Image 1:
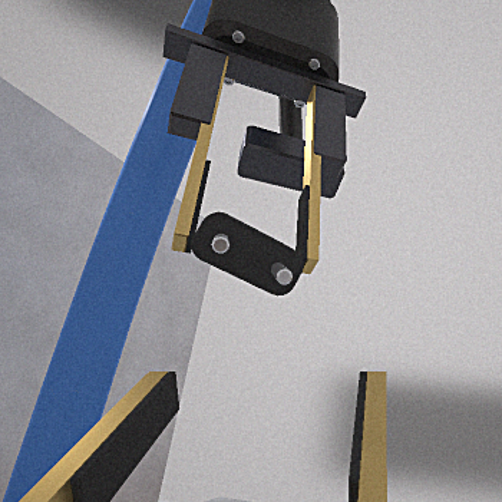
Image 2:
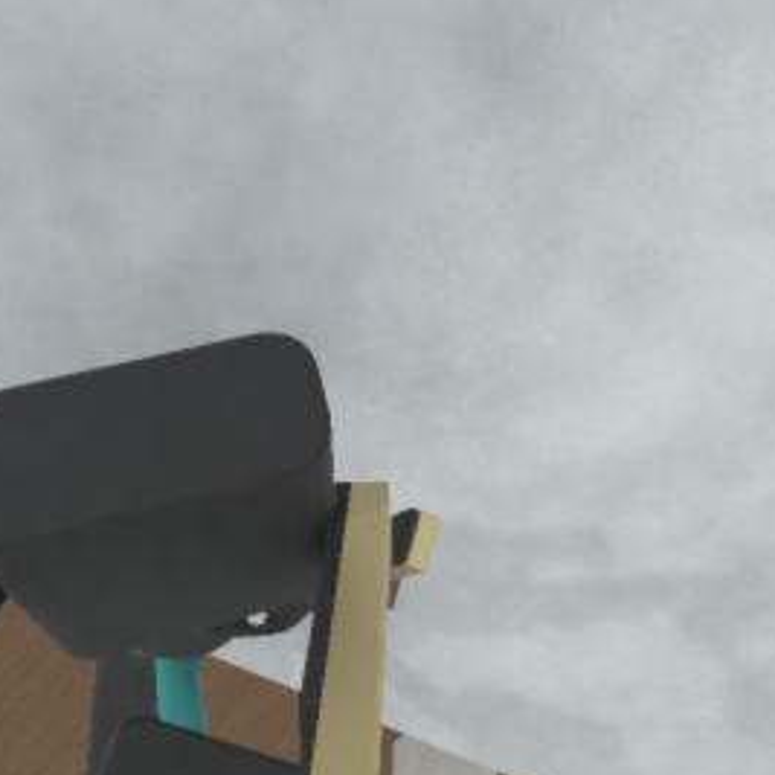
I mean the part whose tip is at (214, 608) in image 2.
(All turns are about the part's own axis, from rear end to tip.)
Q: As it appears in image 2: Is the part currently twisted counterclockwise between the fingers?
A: Yes

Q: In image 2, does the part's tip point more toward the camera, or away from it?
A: Away
